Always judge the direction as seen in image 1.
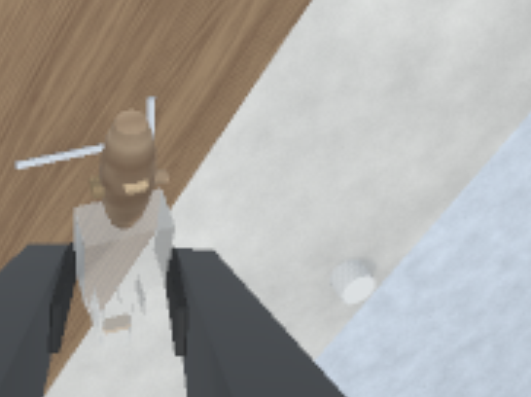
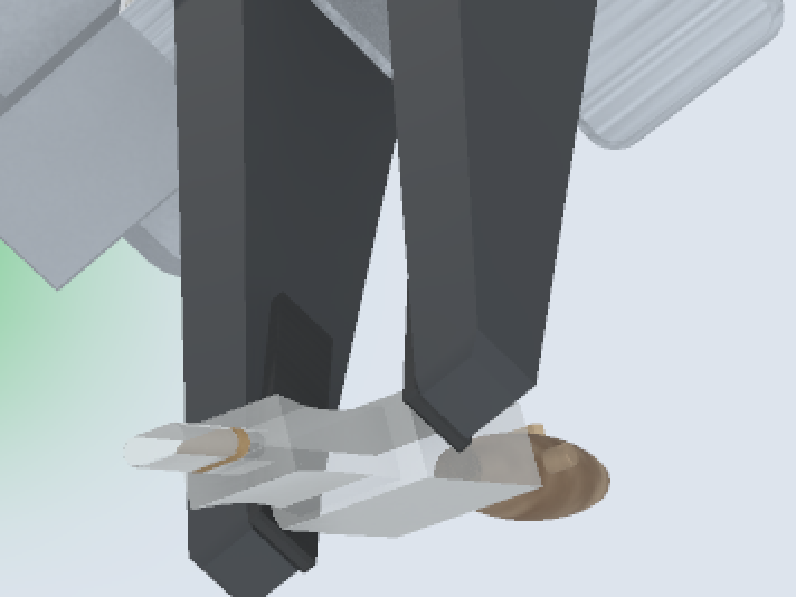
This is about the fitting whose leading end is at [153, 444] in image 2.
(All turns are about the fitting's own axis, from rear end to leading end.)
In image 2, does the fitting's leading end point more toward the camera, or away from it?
toward

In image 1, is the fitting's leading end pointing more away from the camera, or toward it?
away

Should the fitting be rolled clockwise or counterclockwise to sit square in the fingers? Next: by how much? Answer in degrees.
clockwise, 17°

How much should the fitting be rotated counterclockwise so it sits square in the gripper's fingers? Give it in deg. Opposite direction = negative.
-17
